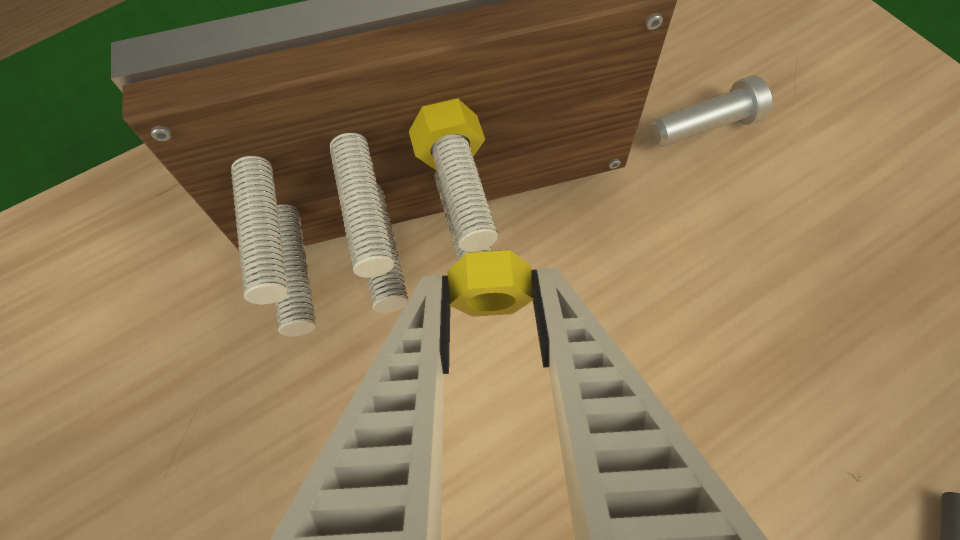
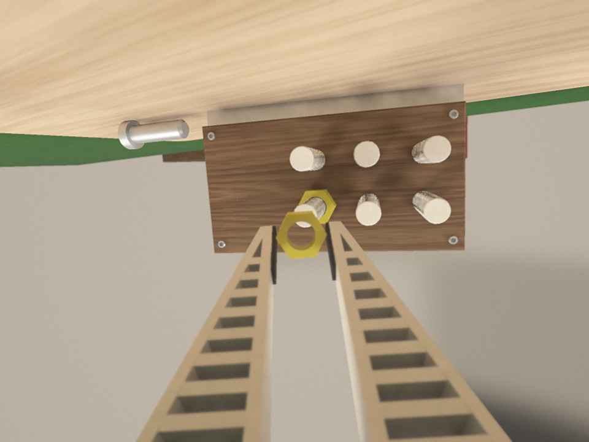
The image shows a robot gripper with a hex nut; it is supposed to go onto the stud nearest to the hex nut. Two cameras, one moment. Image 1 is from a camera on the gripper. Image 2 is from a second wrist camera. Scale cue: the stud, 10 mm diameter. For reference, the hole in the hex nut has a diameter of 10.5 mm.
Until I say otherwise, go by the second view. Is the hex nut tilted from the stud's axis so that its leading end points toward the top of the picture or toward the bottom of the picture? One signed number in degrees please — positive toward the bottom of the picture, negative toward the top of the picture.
1.2
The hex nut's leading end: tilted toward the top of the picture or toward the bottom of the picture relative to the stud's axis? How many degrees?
Down, 1.2°
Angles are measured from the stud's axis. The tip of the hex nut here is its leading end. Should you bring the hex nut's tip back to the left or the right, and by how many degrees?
The right, 11.7°
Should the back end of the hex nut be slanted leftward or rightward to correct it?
It should be slanted leftward.
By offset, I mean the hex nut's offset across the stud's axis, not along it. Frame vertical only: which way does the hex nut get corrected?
Toward the top
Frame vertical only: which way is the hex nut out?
Toward the bottom
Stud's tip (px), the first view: [478, 241]
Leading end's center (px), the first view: [489, 266]
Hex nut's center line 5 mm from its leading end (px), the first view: [490, 287]
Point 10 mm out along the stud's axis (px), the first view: [489, 278]
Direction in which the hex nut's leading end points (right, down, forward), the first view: [-0.05, -0.90, 0.43]
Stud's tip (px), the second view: [304, 215]
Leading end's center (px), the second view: [301, 232]
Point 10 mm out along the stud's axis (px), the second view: [300, 219]
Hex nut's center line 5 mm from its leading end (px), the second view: [301, 234]
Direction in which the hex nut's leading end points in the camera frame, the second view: [0.01, -0.14, 0.99]
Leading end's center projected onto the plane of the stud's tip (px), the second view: [305, 228]
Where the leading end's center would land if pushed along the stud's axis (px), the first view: [478, 231]
